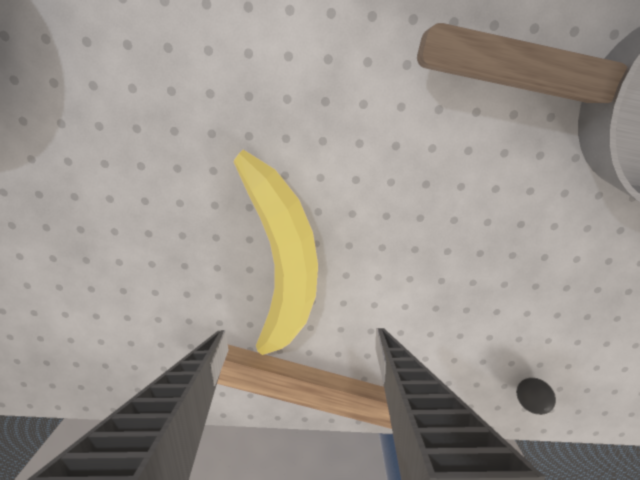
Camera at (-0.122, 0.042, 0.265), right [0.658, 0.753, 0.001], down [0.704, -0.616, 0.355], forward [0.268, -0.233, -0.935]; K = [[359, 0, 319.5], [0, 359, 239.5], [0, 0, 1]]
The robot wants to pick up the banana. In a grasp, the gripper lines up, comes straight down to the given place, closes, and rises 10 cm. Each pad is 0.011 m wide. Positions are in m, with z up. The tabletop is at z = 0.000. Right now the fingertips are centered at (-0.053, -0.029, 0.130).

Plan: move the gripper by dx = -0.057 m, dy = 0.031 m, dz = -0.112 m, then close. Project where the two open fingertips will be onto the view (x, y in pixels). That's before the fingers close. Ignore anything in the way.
(237, 161) and (335, 159)

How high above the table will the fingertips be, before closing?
0.017 m

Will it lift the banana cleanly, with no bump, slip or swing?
No

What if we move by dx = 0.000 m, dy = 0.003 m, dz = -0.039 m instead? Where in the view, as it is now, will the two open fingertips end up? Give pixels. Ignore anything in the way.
(247, 293) and (368, 291)

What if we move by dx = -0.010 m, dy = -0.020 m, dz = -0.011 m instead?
(189, 334) and (326, 332)
